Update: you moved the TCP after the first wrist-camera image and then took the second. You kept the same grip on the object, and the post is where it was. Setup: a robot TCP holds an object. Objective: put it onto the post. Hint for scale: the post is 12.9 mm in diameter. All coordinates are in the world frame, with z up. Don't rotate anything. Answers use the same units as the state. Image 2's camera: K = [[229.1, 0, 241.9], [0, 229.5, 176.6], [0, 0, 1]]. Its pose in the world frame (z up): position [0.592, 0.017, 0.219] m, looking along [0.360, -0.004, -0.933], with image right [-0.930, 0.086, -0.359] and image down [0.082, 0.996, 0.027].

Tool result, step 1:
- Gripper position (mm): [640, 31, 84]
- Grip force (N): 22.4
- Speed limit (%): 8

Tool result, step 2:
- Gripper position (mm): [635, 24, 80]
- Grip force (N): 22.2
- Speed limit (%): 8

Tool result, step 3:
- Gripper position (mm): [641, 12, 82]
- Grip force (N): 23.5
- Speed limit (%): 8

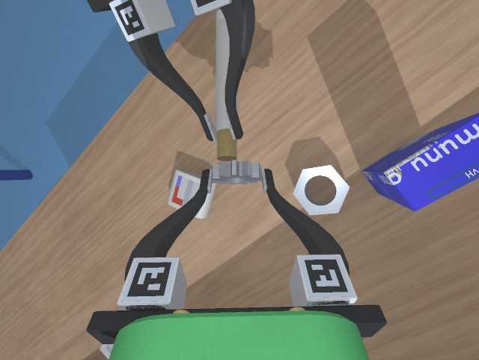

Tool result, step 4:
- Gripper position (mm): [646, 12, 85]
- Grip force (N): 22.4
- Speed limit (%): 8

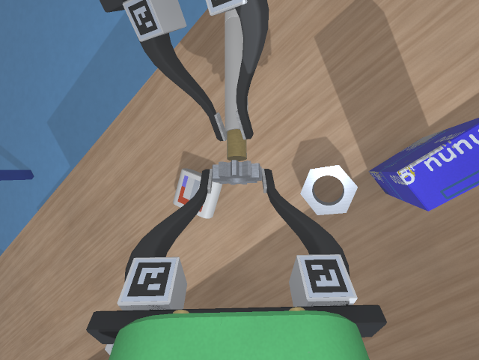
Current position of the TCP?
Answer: [646, 12, 85]
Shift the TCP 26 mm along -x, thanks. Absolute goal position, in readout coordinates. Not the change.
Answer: [620, 12, 85]
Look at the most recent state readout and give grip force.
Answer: 22.4 N
